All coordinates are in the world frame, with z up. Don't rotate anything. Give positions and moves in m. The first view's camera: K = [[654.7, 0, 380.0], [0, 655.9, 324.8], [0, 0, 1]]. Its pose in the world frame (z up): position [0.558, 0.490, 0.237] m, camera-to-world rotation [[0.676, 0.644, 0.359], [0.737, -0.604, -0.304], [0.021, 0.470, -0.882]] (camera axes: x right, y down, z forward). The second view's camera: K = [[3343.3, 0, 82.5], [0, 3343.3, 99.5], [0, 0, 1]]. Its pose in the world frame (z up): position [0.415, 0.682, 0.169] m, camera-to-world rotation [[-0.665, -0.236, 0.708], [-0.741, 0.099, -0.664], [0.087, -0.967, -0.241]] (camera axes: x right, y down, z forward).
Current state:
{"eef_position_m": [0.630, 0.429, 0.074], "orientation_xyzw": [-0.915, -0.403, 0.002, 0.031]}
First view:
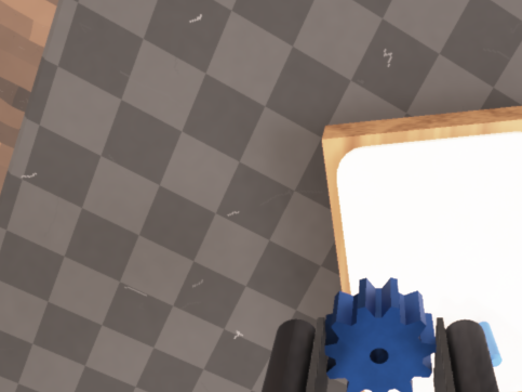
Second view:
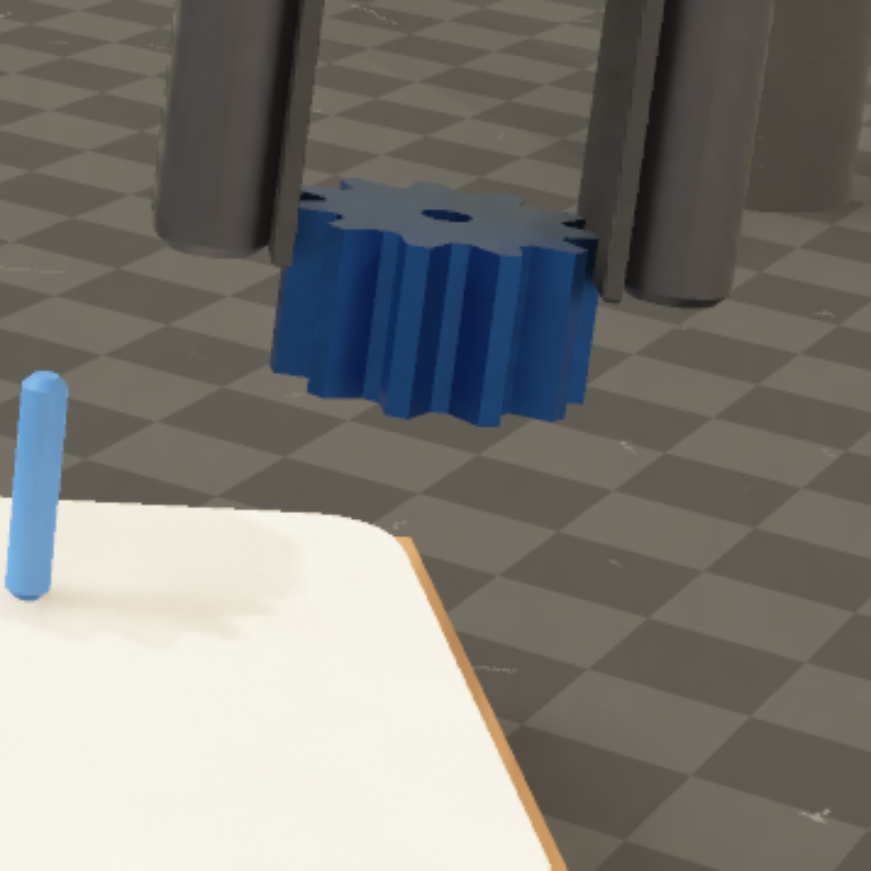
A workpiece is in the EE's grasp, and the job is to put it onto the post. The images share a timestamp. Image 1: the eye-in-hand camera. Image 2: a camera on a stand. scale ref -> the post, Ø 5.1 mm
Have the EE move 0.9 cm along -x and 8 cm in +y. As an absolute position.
[0.621, 0.509, 0.074]
